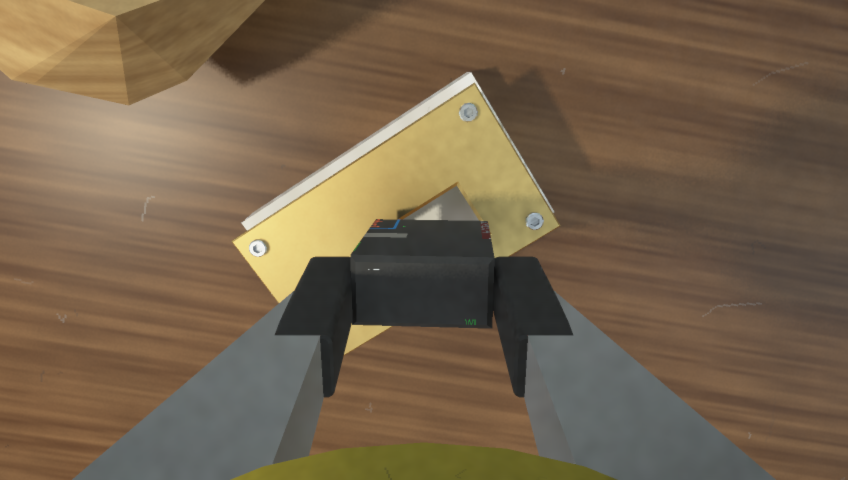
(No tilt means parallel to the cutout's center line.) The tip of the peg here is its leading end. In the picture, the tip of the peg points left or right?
right

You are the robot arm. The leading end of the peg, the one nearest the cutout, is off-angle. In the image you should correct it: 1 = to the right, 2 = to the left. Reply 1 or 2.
2

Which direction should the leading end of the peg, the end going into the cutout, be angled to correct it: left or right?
left

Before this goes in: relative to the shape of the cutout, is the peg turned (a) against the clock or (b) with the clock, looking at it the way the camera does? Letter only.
b

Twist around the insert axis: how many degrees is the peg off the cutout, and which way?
32.7°, clockwise

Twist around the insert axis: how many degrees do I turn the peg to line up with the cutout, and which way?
32.7°, counterclockwise

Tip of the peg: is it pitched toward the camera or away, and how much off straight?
Away, 3.1°

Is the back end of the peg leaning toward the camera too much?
Yes

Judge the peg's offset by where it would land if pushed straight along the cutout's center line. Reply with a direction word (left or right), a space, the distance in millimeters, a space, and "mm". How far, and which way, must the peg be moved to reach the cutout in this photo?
left 1 mm

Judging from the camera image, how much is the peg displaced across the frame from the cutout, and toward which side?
1 mm toward the right
